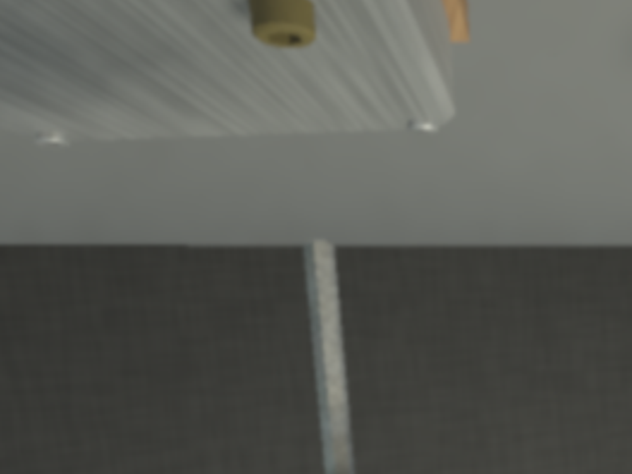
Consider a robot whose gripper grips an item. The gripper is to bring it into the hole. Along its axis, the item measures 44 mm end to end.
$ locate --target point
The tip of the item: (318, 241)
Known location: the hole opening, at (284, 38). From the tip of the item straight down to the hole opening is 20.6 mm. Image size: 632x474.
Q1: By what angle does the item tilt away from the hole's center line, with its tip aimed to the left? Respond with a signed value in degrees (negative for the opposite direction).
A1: 0
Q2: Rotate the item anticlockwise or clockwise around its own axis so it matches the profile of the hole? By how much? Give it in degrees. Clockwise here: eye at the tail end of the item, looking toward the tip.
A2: Can't tell exactly from this view: probably between 28 deg clockwise and 9 deg anticlockwise. A closer look or another angle would help.
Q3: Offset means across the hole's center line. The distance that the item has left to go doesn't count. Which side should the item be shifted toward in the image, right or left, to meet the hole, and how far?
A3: Left, 1.5 mm
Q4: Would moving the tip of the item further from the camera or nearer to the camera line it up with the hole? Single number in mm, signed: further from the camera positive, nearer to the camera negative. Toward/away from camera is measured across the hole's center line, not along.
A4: -4.3
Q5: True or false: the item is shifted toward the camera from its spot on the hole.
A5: False
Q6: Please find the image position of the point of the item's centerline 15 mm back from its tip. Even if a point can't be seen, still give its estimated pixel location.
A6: (330, 371)
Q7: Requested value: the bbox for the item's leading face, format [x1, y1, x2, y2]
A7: [303, 240, 332, 242]
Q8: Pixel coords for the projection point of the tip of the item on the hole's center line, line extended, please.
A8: (303, 236)
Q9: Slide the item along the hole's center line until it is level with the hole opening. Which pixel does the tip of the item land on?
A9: (300, 53)
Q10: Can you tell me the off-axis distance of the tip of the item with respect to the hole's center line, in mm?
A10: 4.5 mm
